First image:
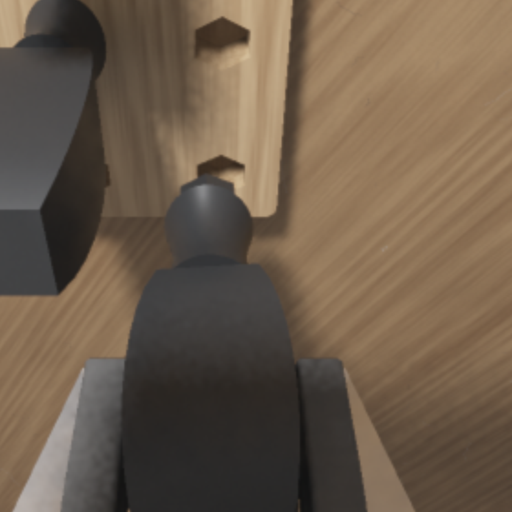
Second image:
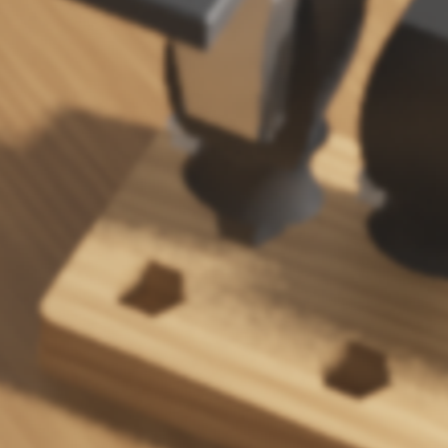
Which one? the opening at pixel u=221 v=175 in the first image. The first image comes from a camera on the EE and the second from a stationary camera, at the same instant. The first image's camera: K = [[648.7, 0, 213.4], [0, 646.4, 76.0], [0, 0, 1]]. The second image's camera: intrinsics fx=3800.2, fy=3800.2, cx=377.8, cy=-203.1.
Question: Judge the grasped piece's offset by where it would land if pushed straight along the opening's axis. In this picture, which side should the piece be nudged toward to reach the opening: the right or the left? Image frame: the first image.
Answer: It should be nudged toward the right.

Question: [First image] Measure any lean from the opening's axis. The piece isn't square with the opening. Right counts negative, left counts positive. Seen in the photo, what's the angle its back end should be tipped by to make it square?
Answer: 2°

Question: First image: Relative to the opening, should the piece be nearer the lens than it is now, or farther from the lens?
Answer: Farther
